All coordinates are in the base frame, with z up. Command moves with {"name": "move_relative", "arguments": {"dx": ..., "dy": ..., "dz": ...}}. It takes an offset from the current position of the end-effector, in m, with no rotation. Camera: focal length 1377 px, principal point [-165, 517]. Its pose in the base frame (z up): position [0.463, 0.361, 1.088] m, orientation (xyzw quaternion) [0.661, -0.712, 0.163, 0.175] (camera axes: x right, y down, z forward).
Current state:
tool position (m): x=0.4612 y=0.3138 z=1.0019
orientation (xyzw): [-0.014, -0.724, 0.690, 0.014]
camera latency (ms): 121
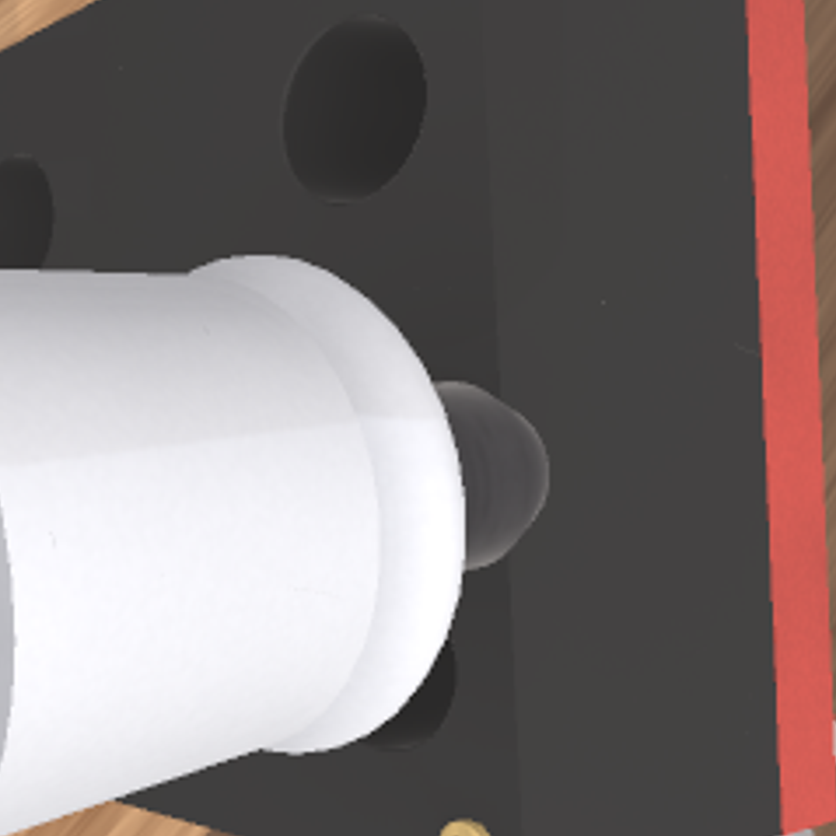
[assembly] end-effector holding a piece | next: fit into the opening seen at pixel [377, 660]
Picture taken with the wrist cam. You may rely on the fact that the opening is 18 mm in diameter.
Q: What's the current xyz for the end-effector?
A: x=0.4612 y=0.3138 z=1.0019
